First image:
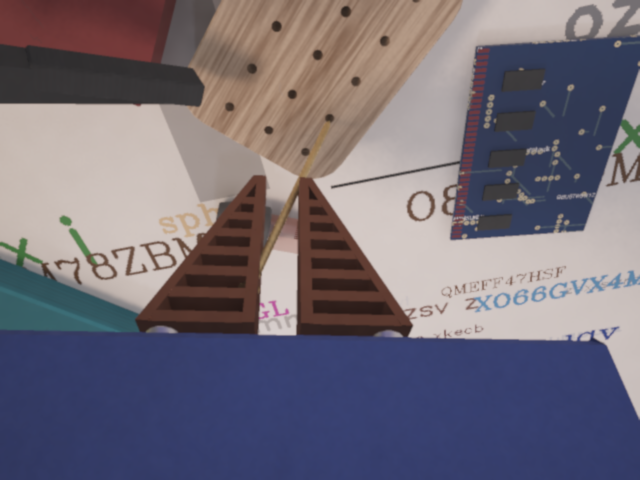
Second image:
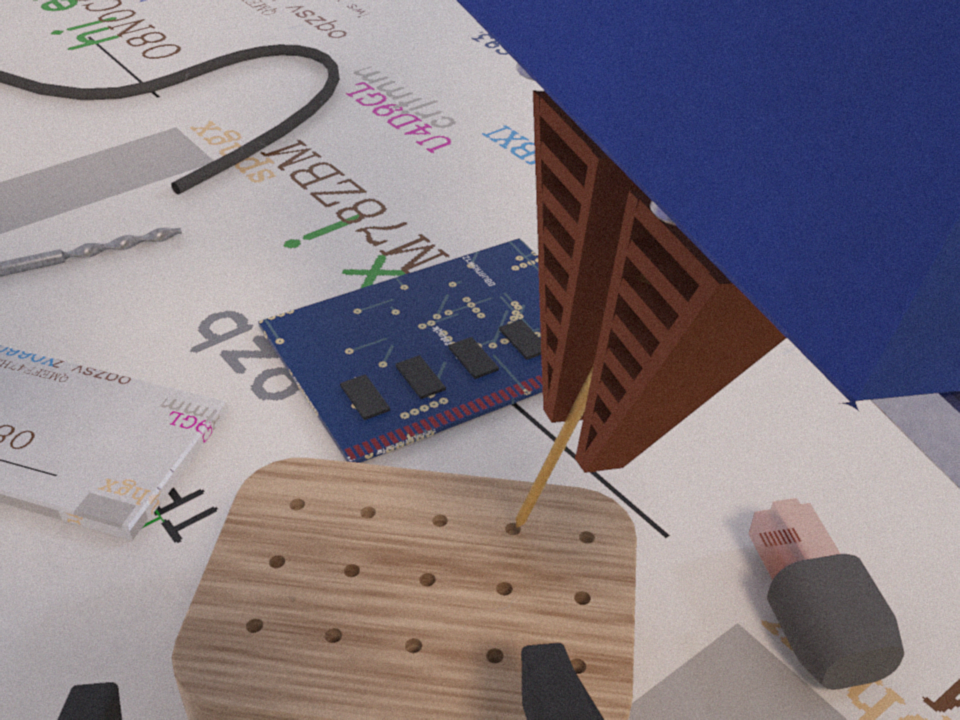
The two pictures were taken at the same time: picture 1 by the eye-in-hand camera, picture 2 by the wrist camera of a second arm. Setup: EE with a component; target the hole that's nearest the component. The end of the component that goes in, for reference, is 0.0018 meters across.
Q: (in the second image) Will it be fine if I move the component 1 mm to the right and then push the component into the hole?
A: Not yet. That move goes the wrong way. Tilt the component's rear end 12° to the left and 12° away from the viewer, pivoting on its tip. Shift the component 1 mm to the left. Then push it straight in.
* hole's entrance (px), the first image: (329, 118)
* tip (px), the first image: (329, 121)
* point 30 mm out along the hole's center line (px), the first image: (337, 168)
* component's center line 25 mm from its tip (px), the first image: (306, 167)
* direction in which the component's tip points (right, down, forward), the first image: [0.23, -0.65, 0.72]
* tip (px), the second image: (517, 527)
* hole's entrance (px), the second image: (512, 528)
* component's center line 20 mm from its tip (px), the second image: (547, 468)
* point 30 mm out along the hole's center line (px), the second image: (519, 400)
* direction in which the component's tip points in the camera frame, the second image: [-0.20, 0.59, 0.78]
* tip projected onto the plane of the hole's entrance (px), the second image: (516, 527)
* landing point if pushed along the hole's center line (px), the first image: (329, 120)
